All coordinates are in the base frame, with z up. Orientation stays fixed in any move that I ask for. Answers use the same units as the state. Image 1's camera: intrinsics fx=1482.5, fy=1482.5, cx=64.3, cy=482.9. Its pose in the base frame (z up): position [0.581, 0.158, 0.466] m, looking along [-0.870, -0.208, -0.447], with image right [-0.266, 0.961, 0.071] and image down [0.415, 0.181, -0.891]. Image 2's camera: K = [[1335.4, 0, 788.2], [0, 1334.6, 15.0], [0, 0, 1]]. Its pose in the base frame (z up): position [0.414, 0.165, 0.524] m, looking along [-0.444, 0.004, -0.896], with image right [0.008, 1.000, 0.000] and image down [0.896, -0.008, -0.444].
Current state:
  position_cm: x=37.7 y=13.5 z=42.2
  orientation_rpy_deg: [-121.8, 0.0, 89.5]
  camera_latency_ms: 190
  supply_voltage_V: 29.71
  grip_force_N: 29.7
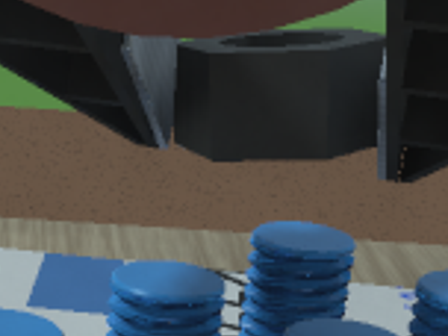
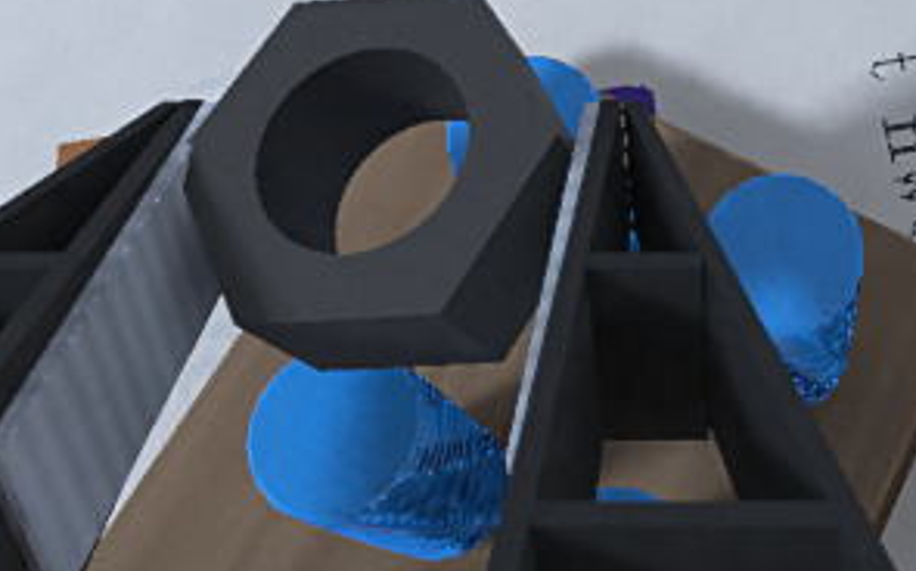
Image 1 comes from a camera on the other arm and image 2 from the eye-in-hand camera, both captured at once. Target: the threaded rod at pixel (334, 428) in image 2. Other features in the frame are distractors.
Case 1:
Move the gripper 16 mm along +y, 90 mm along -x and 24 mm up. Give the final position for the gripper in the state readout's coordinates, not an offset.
x=28.7 y=15.1 z=44.6
